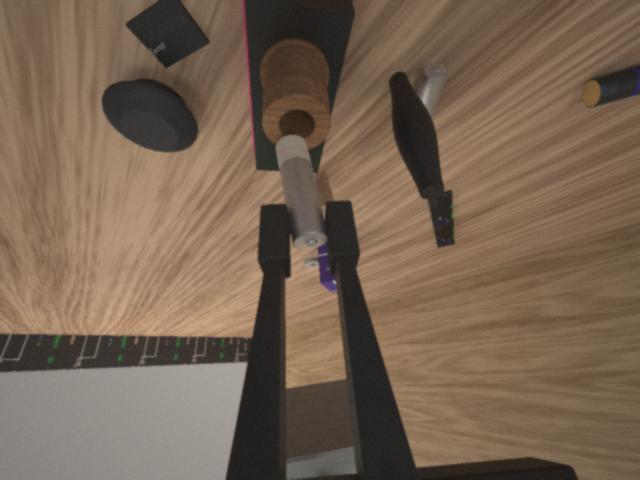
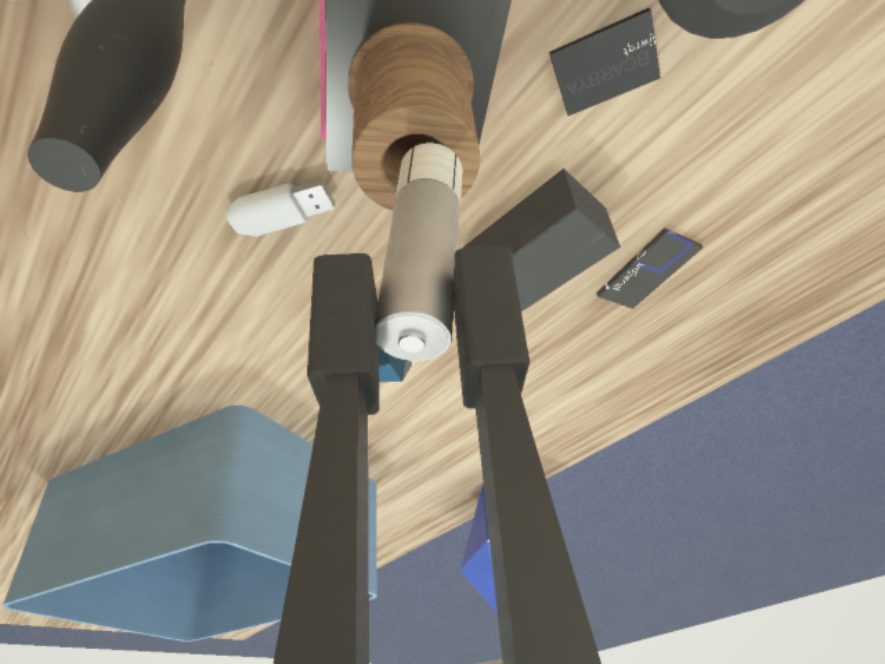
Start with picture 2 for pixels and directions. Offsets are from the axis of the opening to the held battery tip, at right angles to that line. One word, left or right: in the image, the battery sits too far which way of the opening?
right

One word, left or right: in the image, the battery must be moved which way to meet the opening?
left

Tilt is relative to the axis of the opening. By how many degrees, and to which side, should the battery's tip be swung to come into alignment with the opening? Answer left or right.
7 degrees, left

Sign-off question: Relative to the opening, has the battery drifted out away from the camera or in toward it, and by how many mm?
In toward the camera, 4.3 mm
